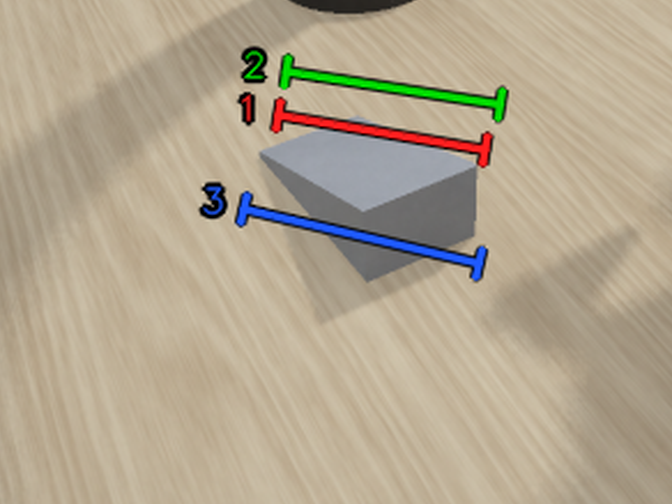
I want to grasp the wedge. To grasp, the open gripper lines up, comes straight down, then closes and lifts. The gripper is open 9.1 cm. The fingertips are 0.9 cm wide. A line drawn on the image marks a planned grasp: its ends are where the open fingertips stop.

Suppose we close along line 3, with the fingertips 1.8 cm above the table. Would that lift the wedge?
No
